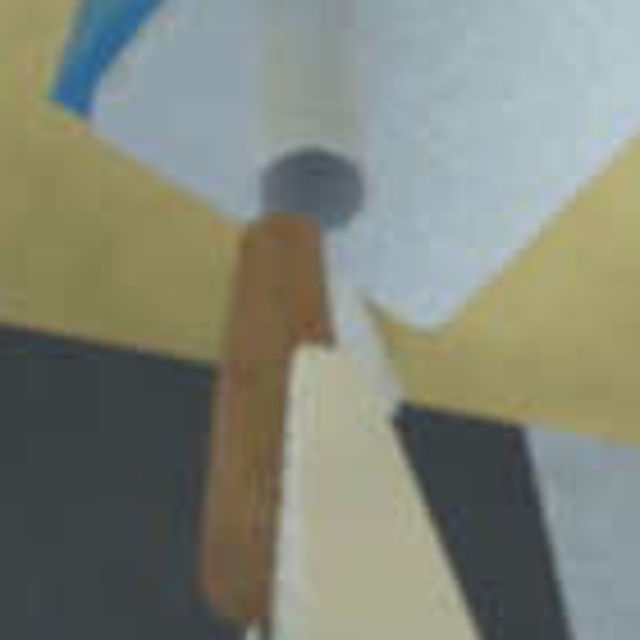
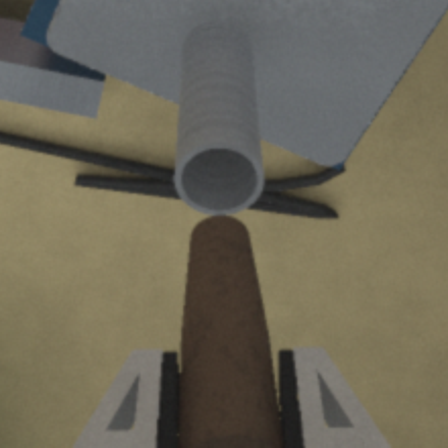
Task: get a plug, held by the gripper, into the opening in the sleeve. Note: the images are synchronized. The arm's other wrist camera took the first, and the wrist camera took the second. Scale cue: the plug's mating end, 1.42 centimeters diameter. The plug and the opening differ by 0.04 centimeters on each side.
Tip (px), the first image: (281, 244)
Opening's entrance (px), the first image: (311, 192)
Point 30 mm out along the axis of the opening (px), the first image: (318, 389)
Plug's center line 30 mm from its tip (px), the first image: (279, 477)
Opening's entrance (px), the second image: (219, 179)
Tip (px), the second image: (220, 238)
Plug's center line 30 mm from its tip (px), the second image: (228, 403)
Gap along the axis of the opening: 10.0 mm
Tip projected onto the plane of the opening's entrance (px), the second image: (219, 197)
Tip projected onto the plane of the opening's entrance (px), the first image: (281, 188)
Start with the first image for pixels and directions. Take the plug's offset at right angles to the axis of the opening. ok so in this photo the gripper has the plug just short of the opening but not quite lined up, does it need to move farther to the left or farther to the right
farther to the right
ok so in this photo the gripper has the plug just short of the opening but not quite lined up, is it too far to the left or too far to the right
too far to the left
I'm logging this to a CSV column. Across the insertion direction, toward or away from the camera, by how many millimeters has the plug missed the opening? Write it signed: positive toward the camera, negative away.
0.8
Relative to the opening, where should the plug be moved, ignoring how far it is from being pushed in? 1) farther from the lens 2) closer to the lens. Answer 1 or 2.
1
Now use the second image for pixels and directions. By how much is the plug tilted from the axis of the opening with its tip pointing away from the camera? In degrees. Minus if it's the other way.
0
